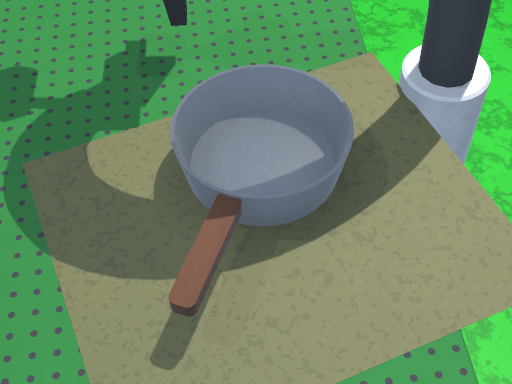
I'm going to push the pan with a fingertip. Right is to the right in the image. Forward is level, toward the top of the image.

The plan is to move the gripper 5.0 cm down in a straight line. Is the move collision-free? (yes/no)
no
